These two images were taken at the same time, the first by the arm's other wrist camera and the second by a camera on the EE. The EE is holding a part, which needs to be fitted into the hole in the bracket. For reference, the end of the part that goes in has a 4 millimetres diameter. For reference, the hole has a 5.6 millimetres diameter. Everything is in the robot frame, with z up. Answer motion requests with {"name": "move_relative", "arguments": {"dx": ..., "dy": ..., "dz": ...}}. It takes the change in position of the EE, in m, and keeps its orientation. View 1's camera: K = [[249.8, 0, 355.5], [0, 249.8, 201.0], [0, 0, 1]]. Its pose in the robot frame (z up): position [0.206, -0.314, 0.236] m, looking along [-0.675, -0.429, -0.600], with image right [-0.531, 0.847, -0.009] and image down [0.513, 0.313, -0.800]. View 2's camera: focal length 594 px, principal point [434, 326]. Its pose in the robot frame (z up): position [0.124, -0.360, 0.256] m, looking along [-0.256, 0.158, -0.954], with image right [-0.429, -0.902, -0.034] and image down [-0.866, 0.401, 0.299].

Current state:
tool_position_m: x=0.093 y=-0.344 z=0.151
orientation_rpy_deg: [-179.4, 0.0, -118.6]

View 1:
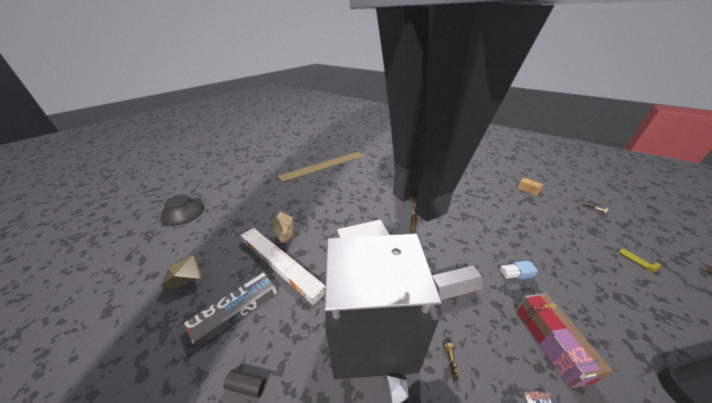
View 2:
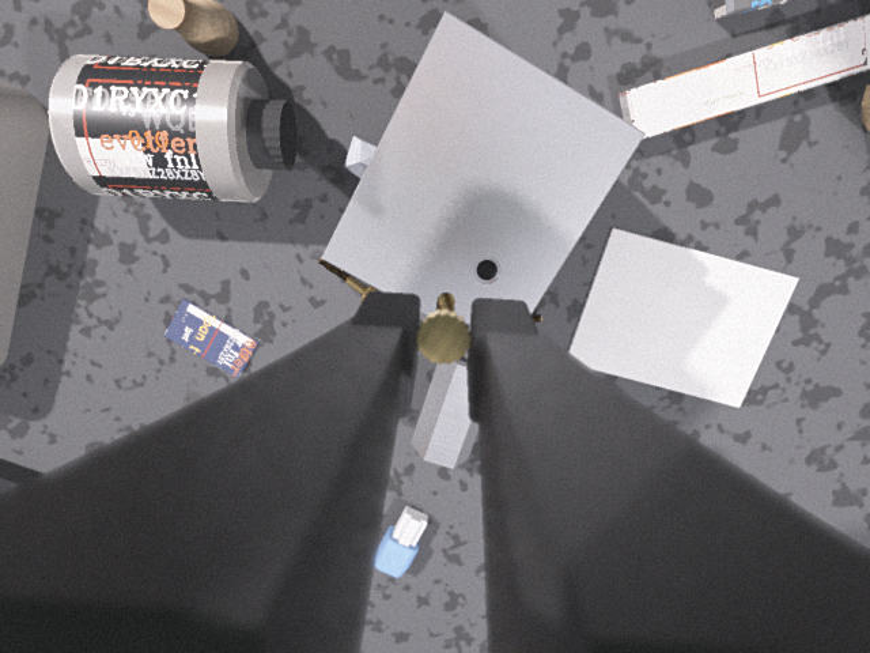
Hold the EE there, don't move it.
{"name": "move_relative", "arguments": {"dx": 0.000, "dy": 0.000, "dz": 0.000}}
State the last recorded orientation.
[-179.4, 0.0, -118.6]
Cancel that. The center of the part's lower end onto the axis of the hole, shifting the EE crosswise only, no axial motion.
{"name": "move_relative", "arguments": {"dx": -0.004, "dy": -0.010, "dz": 0.000}}
